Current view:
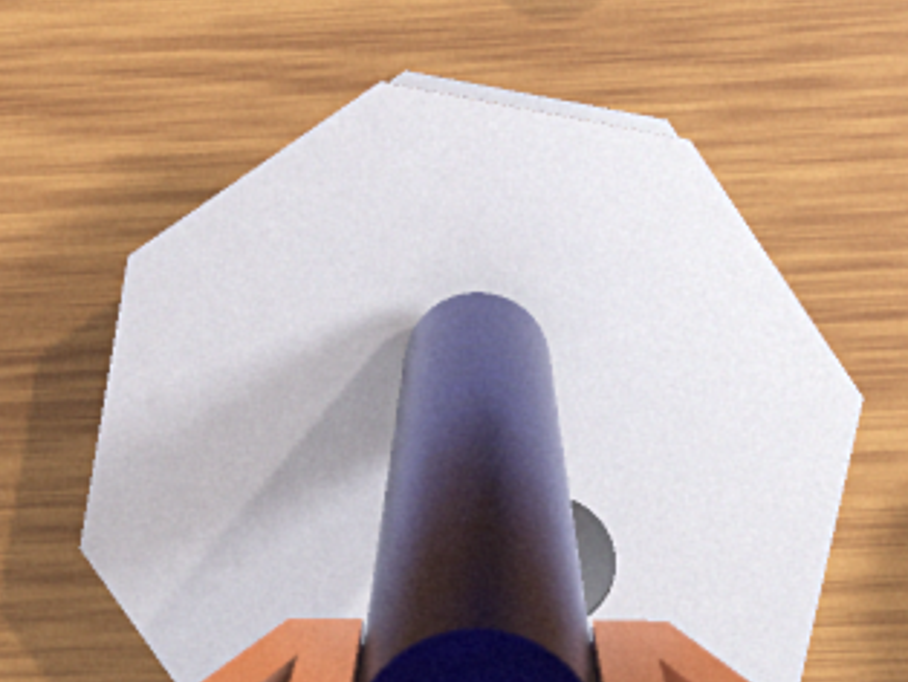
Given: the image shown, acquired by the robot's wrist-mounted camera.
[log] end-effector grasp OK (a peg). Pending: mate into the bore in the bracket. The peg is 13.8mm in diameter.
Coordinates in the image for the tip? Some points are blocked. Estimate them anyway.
(477, 363)
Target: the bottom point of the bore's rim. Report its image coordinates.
(545, 630)
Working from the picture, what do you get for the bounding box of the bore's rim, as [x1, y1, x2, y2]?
[476, 494, 615, 629]
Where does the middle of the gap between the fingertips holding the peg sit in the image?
(477, 656)
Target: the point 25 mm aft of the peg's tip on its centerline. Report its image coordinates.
(477, 442)
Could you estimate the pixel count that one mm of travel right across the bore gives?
10.0
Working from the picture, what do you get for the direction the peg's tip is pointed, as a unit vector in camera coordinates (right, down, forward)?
[0.03, -0.21, 0.98]
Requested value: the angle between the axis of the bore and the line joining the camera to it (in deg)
16
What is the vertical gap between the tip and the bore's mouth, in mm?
9.8
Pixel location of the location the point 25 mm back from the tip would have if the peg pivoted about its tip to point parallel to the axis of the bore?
(467, 417)
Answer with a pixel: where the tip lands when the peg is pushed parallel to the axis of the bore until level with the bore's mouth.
(480, 345)
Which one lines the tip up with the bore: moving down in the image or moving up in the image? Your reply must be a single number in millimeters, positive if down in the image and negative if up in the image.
22.1
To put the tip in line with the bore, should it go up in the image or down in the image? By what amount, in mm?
22.1 mm down
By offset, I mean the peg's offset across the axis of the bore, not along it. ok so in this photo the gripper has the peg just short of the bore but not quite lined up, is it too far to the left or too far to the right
too far to the left
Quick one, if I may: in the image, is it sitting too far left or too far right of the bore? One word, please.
left
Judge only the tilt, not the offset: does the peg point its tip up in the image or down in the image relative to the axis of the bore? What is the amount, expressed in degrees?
5 degrees up
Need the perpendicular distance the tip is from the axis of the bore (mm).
23.1
